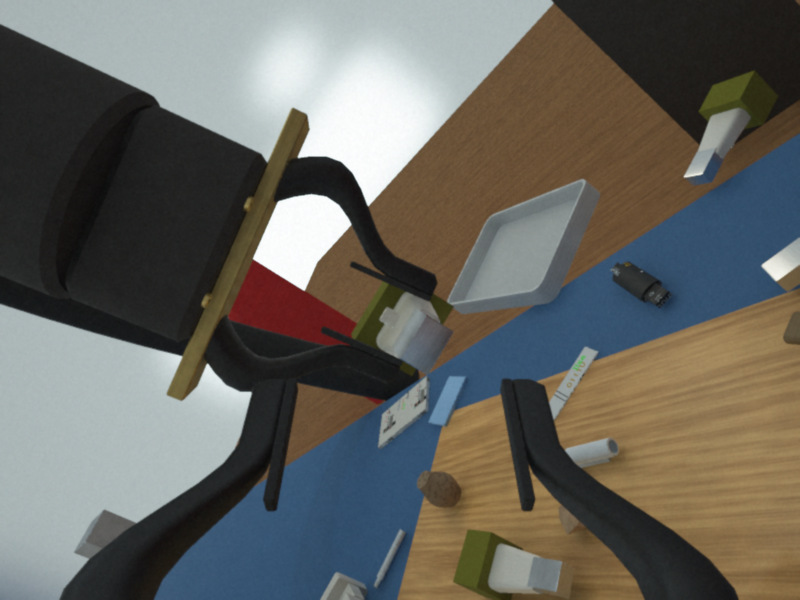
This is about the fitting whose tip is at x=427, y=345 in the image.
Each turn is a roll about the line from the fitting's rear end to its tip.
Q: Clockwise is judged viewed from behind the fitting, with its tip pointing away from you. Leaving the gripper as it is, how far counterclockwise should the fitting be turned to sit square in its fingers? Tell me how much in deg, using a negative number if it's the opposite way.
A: -7.1
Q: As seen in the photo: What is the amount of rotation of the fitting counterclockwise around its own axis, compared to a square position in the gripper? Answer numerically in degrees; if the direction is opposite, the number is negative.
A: -7.1
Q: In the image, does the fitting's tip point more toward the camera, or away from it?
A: Toward
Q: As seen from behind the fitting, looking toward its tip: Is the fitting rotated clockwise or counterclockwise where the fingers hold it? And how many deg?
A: Counterclockwise, 7.1°
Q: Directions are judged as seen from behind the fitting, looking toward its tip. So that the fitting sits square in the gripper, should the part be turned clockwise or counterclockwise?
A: Clockwise
